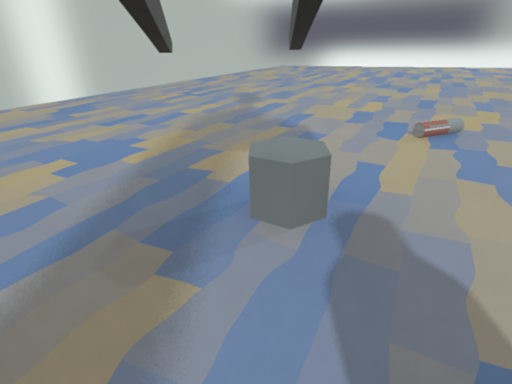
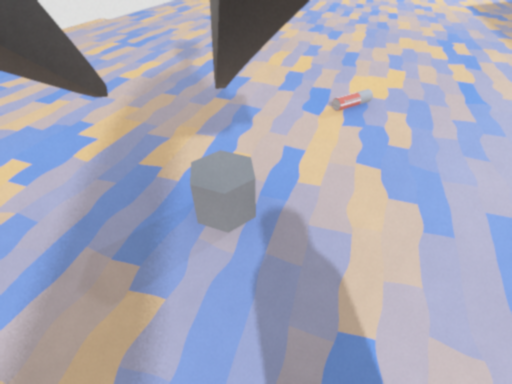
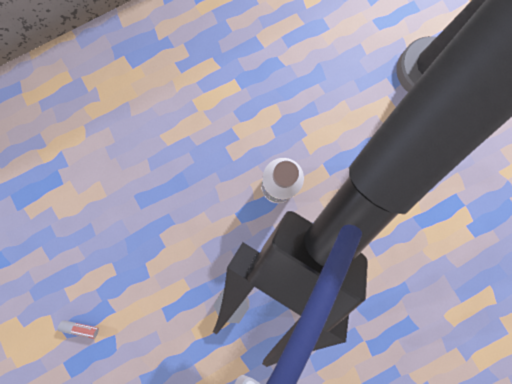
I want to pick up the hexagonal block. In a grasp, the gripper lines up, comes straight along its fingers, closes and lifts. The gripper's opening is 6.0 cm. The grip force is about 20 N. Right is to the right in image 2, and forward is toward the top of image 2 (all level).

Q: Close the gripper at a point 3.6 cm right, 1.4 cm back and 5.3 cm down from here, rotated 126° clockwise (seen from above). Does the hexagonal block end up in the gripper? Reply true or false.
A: true
